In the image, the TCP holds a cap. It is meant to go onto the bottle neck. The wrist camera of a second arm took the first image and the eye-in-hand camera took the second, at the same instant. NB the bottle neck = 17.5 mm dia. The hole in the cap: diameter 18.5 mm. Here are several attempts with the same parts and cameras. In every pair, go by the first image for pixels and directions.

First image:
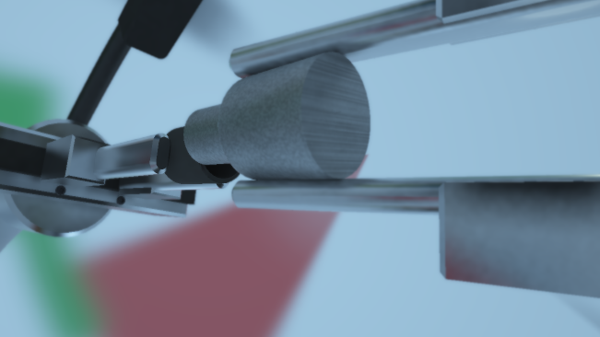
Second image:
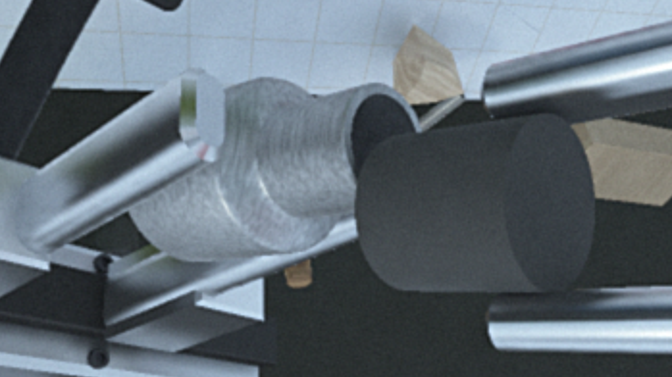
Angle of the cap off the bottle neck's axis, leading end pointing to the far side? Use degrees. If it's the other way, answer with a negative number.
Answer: -2

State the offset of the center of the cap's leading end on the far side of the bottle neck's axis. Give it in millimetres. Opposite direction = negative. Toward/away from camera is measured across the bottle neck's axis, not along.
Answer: 8
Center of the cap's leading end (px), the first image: [223, 150]
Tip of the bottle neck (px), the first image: [205, 136]
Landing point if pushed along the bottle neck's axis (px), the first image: [226, 150]
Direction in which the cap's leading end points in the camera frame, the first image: [0.60, -0.01, -0.80]

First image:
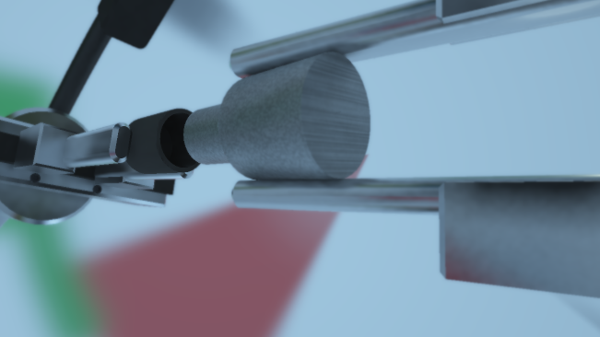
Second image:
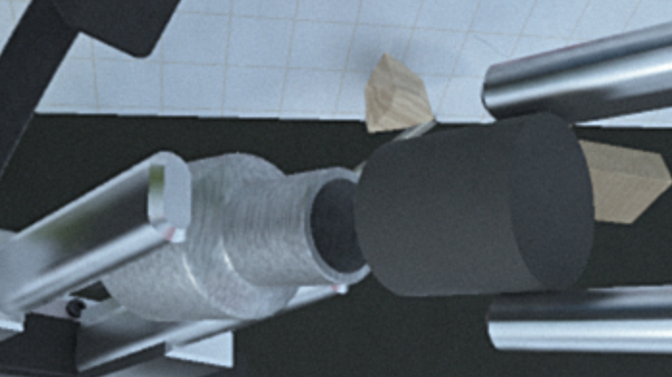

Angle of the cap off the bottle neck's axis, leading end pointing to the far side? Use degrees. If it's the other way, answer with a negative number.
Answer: 0

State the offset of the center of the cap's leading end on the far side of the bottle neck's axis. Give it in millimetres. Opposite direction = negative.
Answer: 0
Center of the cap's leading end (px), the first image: [183, 140]
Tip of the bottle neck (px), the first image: [205, 136]
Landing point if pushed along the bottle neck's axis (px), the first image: [205, 136]
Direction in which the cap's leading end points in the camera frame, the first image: [0.64, 0.00, -0.77]

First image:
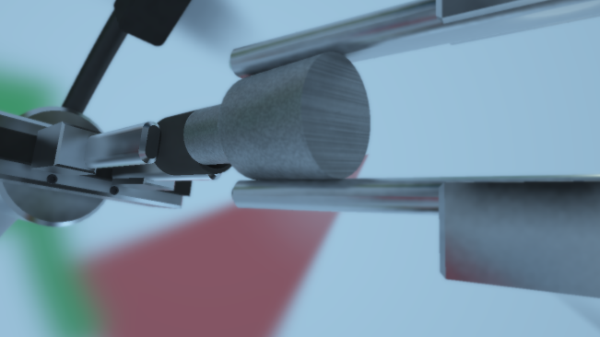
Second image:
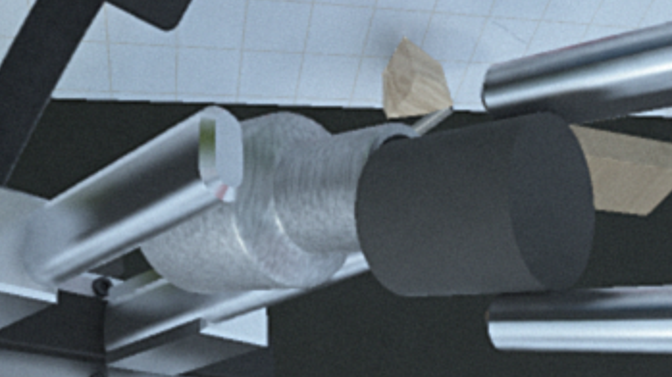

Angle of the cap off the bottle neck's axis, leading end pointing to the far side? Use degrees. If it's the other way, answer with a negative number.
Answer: 0

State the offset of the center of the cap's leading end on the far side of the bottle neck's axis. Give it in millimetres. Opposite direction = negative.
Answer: 5
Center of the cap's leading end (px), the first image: [216, 140]
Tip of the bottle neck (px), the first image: [205, 136]
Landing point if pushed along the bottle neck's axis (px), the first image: [216, 140]
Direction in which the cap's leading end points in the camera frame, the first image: [0.64, 0.00, -0.77]
